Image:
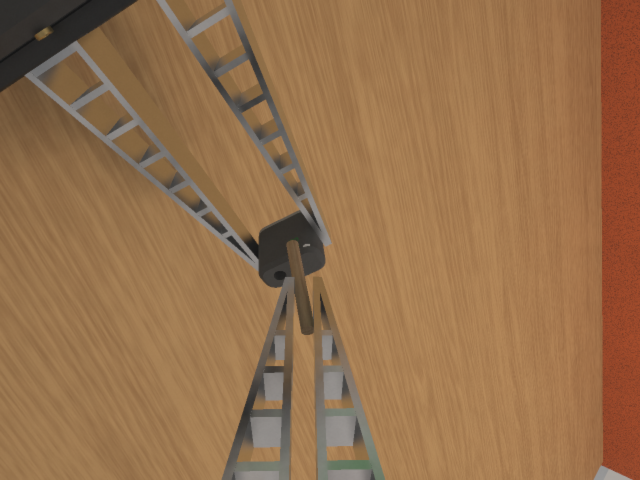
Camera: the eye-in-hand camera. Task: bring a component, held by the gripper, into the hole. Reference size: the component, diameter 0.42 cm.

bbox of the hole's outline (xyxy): [273, 270, 286, 280]
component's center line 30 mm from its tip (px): x=304, y=309
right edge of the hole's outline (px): x=286, y=275
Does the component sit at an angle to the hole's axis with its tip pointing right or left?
left
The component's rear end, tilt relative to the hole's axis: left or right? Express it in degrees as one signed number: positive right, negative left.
4
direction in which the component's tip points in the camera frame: [-0.17, -0.65, 0.74]
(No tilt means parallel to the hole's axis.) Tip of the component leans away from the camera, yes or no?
No
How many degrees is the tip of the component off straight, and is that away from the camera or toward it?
2°, toward the camera
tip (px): x=292, y=244
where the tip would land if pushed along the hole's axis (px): x=292, y=244
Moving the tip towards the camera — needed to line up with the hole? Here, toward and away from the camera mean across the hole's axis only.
no
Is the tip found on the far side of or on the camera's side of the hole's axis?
camera's side
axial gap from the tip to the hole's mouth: 0.3 mm
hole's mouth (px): x=280, y=275
